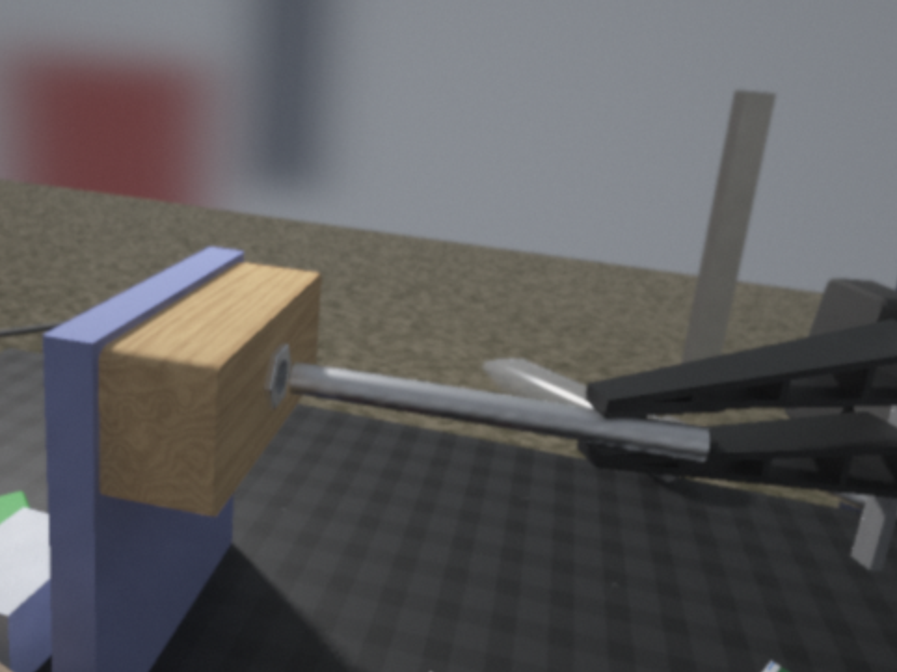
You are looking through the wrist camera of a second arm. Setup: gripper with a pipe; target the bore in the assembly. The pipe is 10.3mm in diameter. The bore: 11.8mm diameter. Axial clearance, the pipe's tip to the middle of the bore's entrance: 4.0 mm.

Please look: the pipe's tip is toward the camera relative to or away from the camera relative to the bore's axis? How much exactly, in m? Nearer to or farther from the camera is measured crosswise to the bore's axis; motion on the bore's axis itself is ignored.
Hard to tell from this view: probably between 0.006 m toward and 0.004 m away. A closer look or another angle would help.
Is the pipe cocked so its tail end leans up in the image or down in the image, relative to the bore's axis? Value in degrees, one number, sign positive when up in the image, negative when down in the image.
0
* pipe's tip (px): [294, 377]
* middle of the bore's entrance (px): [281, 376]
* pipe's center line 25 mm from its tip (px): [368, 389]
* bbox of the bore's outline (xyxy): [275, 358, 287, 394]
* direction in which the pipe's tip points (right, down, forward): [-0.98, -0.13, 0.16]
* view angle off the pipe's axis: 75°
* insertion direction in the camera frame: [-0.98, -0.13, 0.16]
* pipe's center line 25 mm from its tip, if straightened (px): [368, 389]
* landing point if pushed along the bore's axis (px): [282, 376]
